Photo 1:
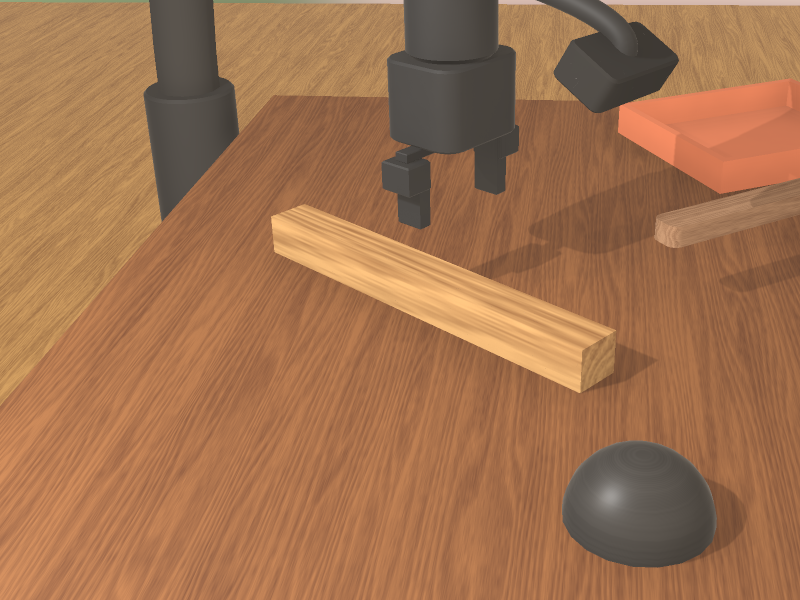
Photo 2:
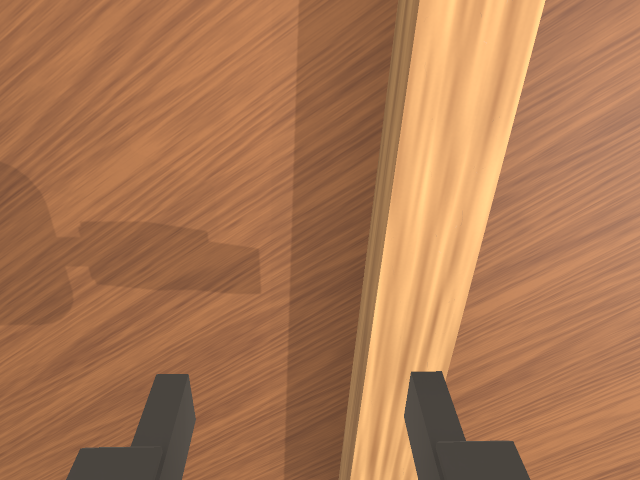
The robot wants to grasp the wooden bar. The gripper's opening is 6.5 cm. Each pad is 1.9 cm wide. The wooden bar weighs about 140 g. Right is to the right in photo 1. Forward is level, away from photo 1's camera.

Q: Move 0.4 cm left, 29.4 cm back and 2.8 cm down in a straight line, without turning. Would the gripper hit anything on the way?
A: No
